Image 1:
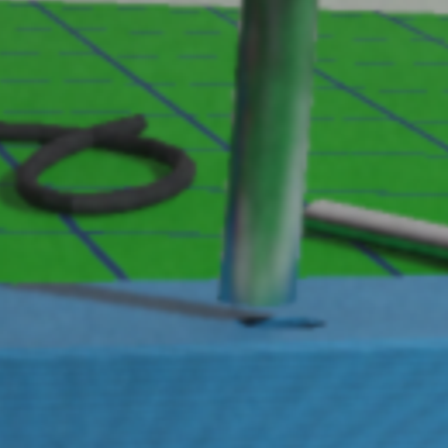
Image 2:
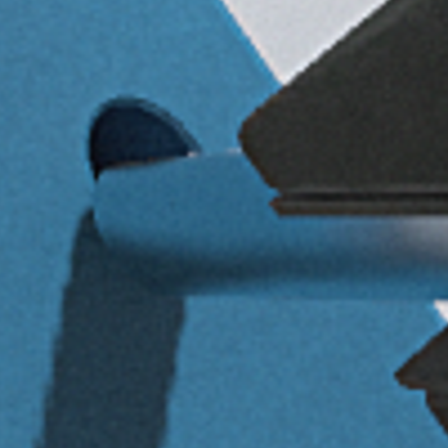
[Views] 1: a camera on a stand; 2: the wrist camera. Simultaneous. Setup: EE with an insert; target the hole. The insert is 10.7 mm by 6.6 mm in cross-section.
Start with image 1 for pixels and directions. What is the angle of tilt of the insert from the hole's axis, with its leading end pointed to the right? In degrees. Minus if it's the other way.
-1
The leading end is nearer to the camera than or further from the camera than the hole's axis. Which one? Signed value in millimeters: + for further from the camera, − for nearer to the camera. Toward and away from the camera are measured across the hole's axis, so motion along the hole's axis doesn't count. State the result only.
2.0
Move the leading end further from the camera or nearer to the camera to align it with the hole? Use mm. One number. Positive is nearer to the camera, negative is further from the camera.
2.0
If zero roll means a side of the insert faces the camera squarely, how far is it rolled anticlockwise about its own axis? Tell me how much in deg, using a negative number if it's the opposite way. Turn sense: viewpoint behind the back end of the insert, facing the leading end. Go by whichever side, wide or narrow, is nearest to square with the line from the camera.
23
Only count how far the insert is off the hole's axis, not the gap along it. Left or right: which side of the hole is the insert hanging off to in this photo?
left
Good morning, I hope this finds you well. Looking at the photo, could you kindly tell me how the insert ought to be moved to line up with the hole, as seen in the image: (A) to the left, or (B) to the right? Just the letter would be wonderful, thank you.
B
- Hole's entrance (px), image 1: (281, 322)
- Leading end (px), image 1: (256, 300)
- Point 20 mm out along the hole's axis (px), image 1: (290, 172)
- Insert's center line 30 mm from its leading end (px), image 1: (274, 74)
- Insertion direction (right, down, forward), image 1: [-0.06, 0.98, 0.20]
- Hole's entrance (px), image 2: (152, 176)
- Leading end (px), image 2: (149, 230)
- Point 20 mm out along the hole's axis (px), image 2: (258, 172)
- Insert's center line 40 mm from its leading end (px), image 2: (396, 219)
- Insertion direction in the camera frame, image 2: [-0.42, -0.02, 0.91]
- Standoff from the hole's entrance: 2.4 mm
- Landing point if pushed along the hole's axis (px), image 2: (138, 230)
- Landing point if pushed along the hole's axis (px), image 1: (255, 318)
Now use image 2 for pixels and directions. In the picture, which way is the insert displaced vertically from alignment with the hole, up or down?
Down
